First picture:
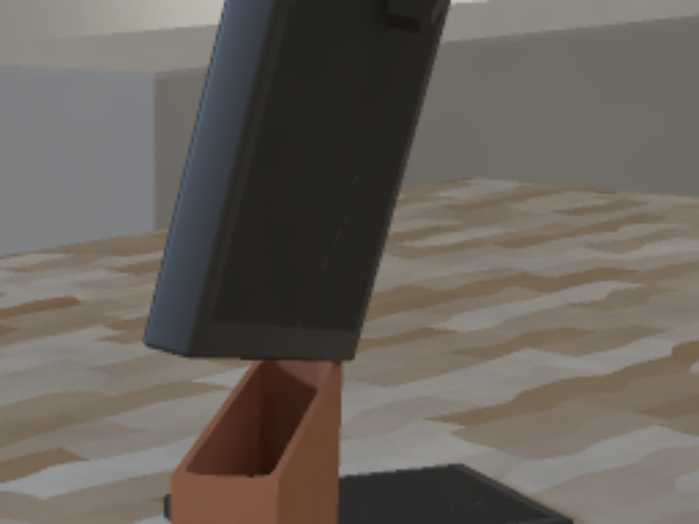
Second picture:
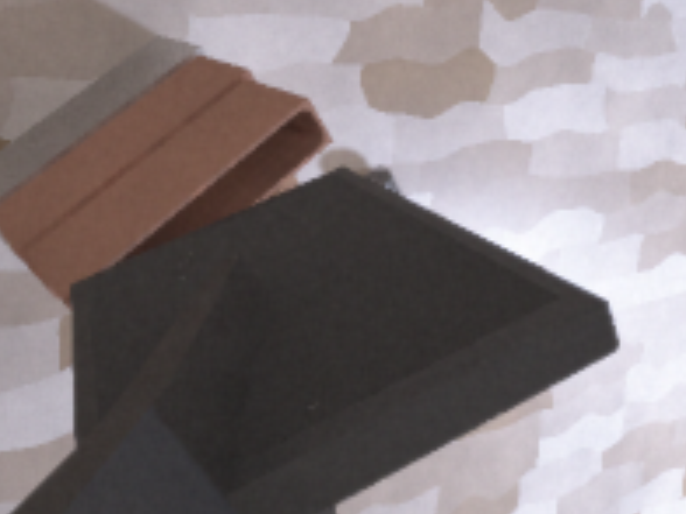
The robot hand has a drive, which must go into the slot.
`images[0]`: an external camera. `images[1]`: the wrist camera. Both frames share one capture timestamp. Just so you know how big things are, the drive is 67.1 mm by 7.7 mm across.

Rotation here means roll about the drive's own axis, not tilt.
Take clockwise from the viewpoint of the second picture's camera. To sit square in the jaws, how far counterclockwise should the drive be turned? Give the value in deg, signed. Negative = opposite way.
14.0

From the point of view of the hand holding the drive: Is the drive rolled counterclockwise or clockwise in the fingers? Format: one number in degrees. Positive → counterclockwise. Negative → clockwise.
-14.0

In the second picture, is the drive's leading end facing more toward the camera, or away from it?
away

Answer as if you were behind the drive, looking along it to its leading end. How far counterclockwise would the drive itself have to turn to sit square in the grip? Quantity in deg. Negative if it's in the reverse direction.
14.0

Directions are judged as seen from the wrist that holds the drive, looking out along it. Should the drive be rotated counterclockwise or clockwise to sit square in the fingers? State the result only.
counterclockwise
